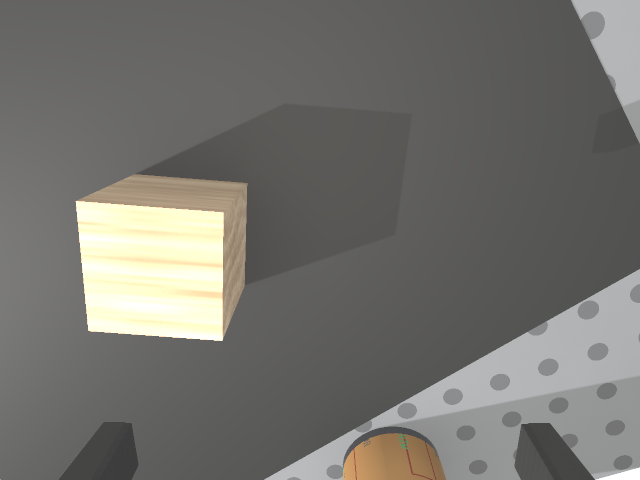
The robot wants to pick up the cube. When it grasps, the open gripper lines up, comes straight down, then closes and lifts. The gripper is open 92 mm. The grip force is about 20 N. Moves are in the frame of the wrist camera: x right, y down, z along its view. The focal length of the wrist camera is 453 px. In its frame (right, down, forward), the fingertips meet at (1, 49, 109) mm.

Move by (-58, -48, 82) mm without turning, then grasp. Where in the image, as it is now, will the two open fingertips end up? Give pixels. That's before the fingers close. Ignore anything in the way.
(77, 242) and (294, 241)

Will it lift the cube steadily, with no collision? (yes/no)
yes
